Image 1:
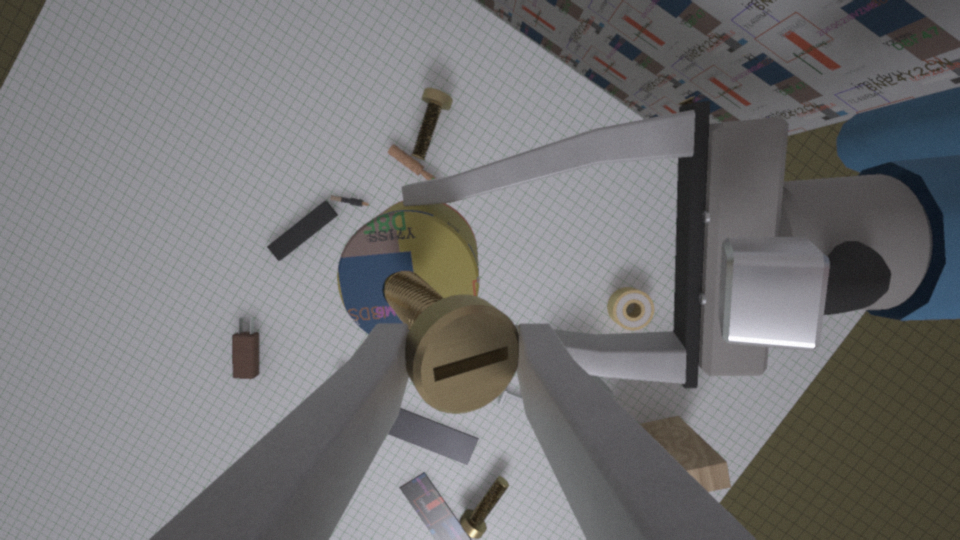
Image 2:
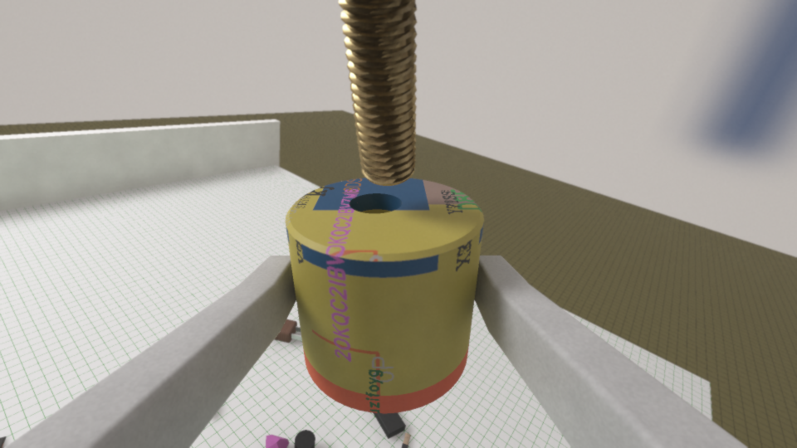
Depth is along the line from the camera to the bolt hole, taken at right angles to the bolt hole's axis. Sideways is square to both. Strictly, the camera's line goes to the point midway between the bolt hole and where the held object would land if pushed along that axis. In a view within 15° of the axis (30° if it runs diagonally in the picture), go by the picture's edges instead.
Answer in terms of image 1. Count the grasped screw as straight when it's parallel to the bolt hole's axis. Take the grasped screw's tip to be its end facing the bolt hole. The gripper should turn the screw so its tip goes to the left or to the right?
So the tip goes to the right.
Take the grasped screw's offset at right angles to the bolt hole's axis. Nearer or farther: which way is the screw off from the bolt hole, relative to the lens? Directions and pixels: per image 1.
Nearer
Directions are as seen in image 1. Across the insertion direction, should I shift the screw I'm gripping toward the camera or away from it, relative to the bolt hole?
I should shift it away from the camera.
